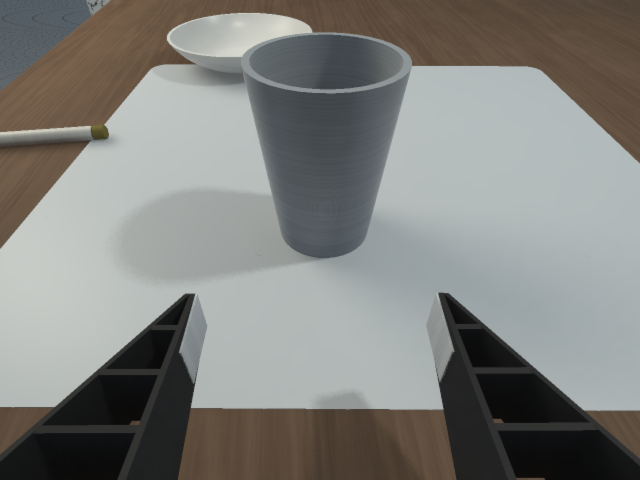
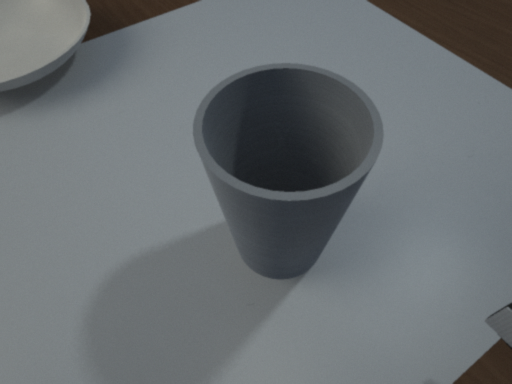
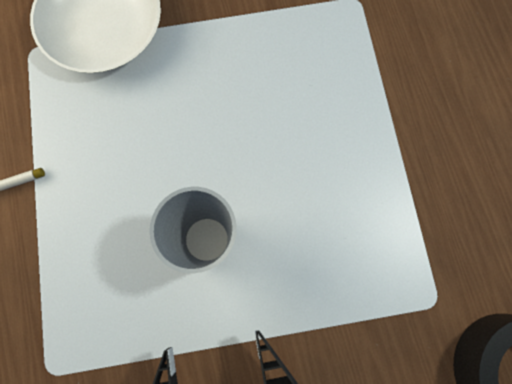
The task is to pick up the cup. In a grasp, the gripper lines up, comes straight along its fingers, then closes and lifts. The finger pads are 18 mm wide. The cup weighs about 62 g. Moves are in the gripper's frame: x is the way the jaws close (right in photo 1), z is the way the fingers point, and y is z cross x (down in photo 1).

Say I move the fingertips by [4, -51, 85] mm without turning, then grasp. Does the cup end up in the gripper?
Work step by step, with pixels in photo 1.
Open fingertips: [231, 64] and [421, 65]
Their height above the table: 97 mm
Way in: clear.
The fingers overlap it by 25 mm from their tips.
Width at the pads: 67 mm
Once gripped, the pads press on it about 20° from head-on.
Weight: about 62 g
Center of mass: [324, 159]
The pads can hold that.
Answer: Yes

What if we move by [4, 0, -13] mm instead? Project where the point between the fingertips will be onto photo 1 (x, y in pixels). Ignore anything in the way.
[330, 344]

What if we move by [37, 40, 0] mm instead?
[408, 370]

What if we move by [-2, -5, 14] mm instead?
[310, 271]

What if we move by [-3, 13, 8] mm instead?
[309, 314]

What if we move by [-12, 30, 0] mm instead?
[285, 358]

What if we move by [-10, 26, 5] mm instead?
[292, 341]

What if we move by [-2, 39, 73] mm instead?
[314, 244]
